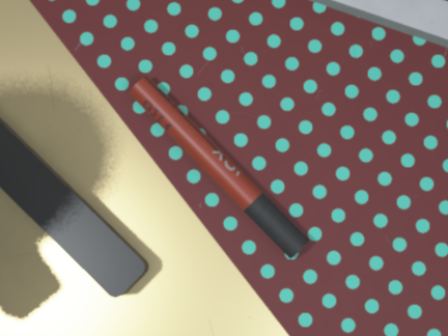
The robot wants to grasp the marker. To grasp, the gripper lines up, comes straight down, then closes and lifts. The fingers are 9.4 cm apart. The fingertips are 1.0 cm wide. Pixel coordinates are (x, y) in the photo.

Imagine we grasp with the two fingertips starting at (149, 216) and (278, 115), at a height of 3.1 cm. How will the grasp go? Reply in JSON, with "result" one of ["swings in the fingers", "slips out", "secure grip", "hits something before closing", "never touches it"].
{"result": "never touches it"}
